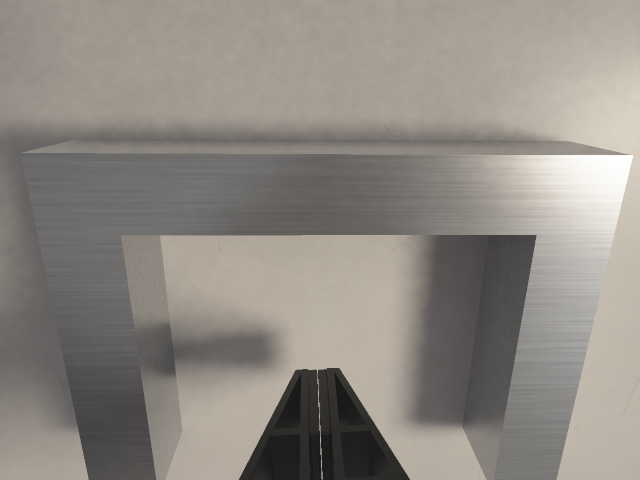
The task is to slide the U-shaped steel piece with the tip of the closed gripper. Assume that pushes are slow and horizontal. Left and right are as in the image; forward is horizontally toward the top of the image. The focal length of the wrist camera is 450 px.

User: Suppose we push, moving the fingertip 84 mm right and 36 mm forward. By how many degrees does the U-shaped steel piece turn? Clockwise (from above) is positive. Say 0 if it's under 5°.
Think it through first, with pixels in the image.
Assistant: The push goes from (318, 393) to (637, 272).
In the image, it goes mostly right.
The center of mass is at (328, 279). Projected to the push's height, it's at (329, 293).
The push's line passes below the center of mass.
Pushing right, below the center of mass, turns it counterclockwise.
Answer: -10
